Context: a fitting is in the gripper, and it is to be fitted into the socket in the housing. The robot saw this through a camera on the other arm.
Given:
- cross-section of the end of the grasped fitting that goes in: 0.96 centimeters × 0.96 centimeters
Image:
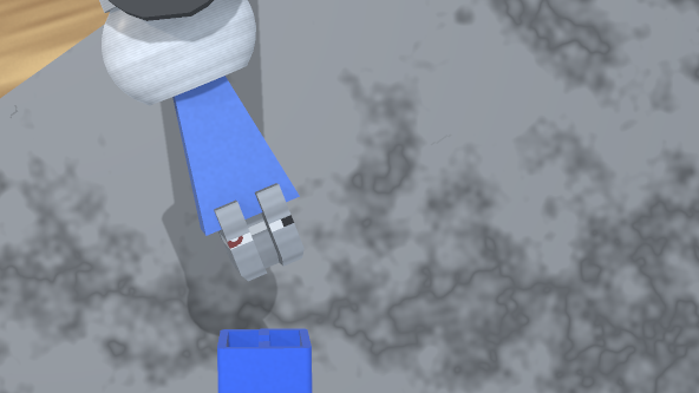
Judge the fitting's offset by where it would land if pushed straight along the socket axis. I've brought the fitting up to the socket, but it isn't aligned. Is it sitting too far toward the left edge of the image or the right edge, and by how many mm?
The right edge, 1 mm

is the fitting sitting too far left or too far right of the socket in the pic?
too far right

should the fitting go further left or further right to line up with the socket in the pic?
further left

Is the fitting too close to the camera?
Yes.

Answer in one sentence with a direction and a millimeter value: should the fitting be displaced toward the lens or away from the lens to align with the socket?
It should be displaced 1 mm away from the lens.

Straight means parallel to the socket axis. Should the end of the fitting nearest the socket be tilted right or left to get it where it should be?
left

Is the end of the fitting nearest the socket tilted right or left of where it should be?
right

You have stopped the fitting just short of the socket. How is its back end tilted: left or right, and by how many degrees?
Left, 20°

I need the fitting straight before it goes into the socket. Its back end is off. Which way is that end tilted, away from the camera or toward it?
Toward the camera.

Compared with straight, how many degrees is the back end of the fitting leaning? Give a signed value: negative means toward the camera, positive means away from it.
-7°
